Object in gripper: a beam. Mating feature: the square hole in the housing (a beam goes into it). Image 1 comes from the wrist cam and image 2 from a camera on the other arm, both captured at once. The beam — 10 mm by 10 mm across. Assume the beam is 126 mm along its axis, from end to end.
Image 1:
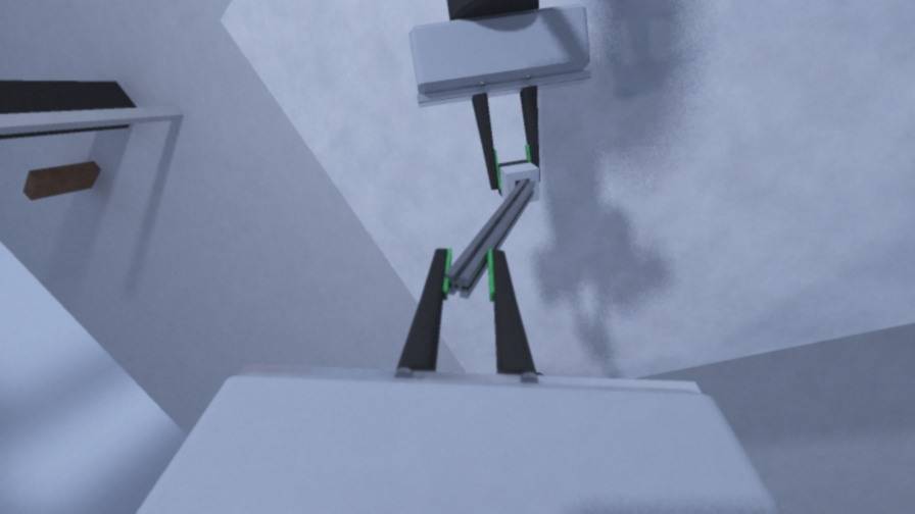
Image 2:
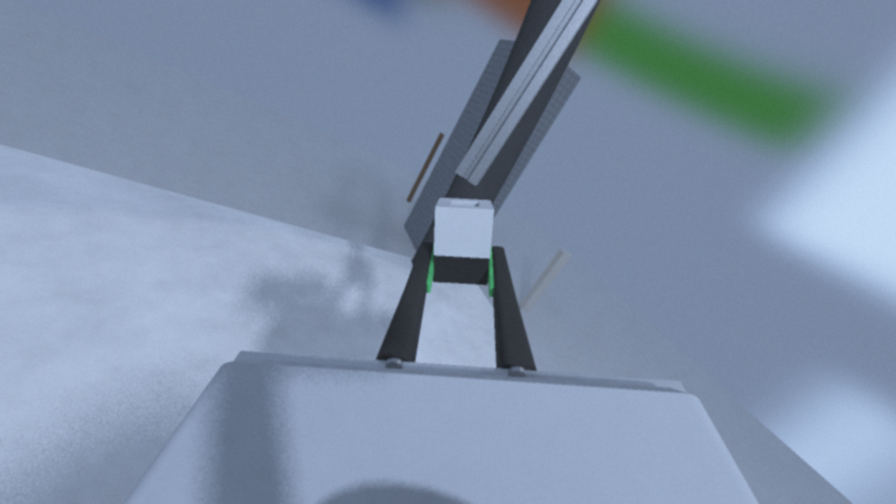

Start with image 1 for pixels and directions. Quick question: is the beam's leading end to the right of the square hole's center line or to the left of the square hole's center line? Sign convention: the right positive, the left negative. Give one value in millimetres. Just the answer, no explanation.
-0.5

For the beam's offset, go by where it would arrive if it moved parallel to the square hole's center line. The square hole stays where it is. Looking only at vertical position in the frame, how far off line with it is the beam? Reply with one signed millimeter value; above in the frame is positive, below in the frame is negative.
+3.0 mm

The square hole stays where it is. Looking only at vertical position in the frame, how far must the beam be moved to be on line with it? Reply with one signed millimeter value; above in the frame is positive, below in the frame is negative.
-3.0 mm

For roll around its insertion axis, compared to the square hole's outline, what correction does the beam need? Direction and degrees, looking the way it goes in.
Counterclockwise 8°

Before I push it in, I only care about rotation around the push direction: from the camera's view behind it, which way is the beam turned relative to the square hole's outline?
Clockwise

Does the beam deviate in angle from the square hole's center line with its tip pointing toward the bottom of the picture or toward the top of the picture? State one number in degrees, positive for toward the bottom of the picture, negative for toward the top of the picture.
-4

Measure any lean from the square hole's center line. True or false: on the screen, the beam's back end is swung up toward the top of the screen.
False

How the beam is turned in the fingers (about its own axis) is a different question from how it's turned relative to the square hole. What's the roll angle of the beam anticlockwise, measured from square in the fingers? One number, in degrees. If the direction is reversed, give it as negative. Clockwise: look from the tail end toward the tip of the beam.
1

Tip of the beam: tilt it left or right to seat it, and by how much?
Left by 30°
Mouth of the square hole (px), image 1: [523, 187]
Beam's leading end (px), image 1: [527, 187]
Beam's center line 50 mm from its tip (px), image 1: [507, 215]
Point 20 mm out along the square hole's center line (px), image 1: [531, 195]
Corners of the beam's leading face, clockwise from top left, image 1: [521, 179], [535, 181], [533, 195], [519, 193]
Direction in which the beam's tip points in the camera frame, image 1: [0.38, -0.49, 0.78]
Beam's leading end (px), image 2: [466, 178]
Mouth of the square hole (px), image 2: [464, 203]
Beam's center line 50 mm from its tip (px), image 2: [538, 66]
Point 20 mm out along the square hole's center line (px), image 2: [467, 156]
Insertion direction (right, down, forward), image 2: [-0.04, 0.95, 0.31]
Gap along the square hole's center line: 10.9 mm
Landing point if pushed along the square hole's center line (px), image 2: [465, 204]
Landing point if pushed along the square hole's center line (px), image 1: [523, 183]

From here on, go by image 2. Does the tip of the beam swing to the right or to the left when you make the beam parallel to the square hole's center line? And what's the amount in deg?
Right, 30°

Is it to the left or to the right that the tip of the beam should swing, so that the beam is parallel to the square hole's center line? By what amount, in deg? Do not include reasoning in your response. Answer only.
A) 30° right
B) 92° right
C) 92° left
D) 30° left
A
